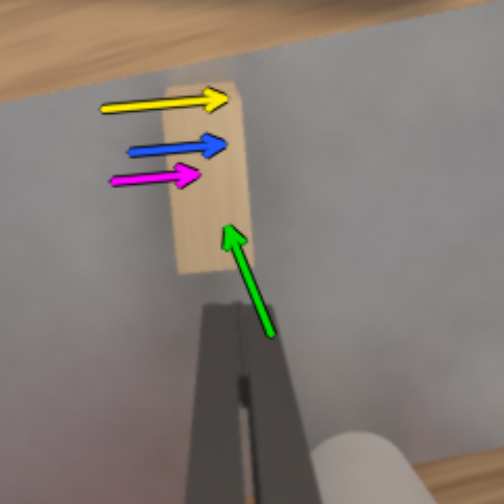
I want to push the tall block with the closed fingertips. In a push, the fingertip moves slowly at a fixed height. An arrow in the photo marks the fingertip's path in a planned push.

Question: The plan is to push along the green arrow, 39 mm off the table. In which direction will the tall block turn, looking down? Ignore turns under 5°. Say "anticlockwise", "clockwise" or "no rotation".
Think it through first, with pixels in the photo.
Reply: The push goes from (271, 334) to (228, 229).
In the photo, it goes mostly up.
The center of mass is at (207, 170).
The push's line passes through the center of mass.
Pushing up, through the center of mass, slides it with almost no turn.
Answer: no rotation
